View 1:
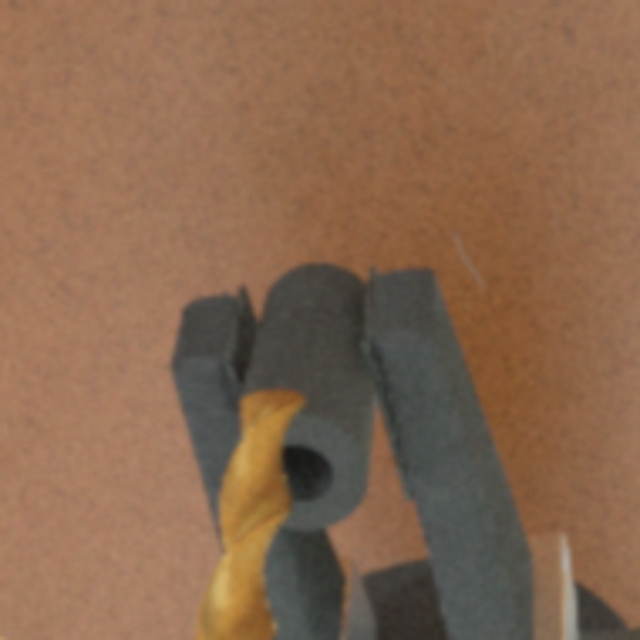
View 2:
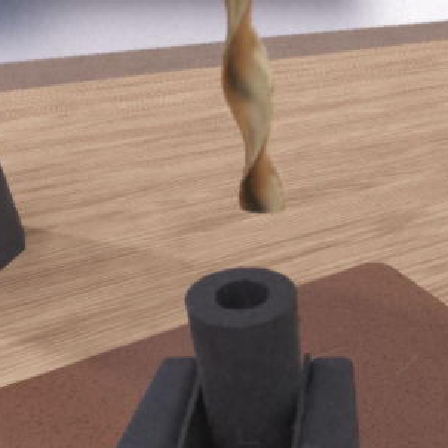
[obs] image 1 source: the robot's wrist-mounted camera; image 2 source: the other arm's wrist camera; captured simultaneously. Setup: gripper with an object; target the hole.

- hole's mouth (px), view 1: [298, 473]
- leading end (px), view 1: [273, 402]
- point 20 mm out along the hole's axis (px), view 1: [280, 585]
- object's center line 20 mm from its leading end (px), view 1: [252, 531]
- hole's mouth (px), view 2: [241, 294]
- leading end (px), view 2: [262, 208]
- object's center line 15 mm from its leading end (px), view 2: [251, 111]
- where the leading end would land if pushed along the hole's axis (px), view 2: [266, 249]
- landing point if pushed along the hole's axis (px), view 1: [280, 366]
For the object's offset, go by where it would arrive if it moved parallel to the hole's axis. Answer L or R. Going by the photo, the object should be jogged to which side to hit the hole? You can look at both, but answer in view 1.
R
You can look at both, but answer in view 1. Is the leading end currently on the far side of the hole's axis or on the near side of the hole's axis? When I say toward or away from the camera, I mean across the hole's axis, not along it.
near side
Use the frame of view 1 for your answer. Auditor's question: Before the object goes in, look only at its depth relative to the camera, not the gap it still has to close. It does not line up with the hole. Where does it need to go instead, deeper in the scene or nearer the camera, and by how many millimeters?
Deeper in the scene, 12.9 mm
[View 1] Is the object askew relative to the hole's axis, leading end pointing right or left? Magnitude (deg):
1° left
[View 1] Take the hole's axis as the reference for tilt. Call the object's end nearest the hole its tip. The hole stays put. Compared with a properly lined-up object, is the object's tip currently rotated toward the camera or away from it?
The tip is rotated 4° toward the camera.
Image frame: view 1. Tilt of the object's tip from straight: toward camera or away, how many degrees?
Toward, 4°
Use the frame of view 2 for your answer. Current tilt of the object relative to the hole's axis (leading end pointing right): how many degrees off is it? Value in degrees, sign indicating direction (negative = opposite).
1
